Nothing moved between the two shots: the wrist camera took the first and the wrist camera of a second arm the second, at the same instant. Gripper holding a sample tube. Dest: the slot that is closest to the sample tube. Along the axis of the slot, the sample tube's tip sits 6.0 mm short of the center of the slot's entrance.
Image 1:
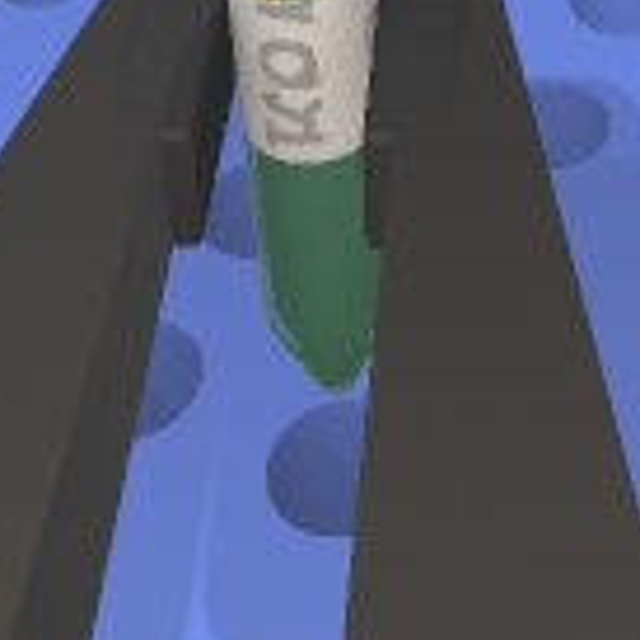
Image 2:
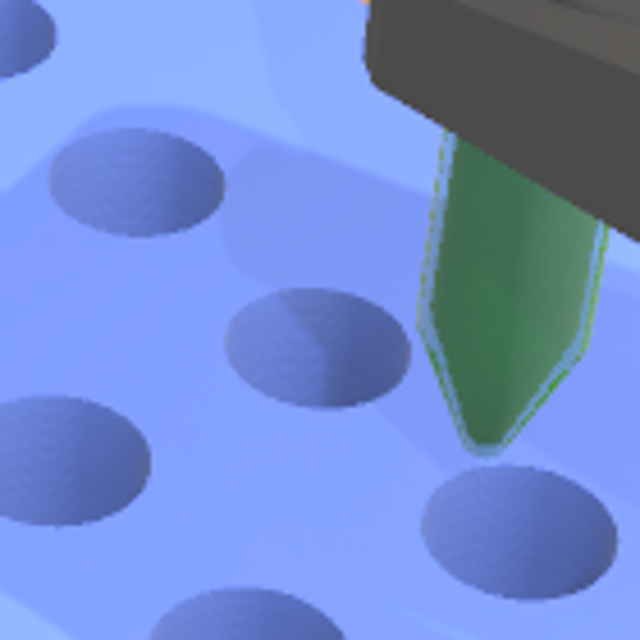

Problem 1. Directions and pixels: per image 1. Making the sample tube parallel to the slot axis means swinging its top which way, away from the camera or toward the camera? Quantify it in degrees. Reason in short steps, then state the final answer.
If it were straight, the sample tube would be seen about 40° from end-on
It's seen about 40° from end-on
Its top leans 40 - 40 = 0°
Answer: 0°
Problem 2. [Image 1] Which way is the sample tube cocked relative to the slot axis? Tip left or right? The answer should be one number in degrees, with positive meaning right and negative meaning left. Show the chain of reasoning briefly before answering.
Tip at (337, 381)
30 mm back along its center line: (313, 104)
If it were straight, that would be at (307, 101)
The difference has a component of 6.0 px right
At about 13.31 px/mm, that's 6.0 / 13.31 = 0.5 mm
Its top leans asin(0.5 / 30) = 1° that way, so its tip points left
Answer: -1
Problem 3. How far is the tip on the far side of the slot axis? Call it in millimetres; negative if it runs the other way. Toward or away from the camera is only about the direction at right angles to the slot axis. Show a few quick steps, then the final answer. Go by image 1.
Image 1: tip at (337, 381), slot at (342, 466)
Image 2: tip at (483, 444), slot at (519, 531)
Let g be the gap along the axis, d the offset away from image 1's camera, and s the offset to the right in image 1
s ≈ 0.4 mm
In image 1 it looks 6.2 mm out along the axis: 0.62 g + 0.79 d = 6.2
In image 2 it looks -3.1 mm across the axis (right is positive): -0.99 d + 0.16 s = -3.1
Solving: g = 5.9 mm, d = 3.2 mm
Answer: 3.2
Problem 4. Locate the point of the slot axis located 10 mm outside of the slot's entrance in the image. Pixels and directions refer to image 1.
(332, 380)
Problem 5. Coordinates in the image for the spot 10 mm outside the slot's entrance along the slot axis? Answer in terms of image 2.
(538, 413)
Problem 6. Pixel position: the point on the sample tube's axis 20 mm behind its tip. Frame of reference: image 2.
(525, 192)
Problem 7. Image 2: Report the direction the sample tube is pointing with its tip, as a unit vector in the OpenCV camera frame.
[-0.09, 0.78, 0.62]
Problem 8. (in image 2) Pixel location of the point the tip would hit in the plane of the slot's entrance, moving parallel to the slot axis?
(473, 514)
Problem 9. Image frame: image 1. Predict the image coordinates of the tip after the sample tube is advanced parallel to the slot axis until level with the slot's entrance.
(343, 432)
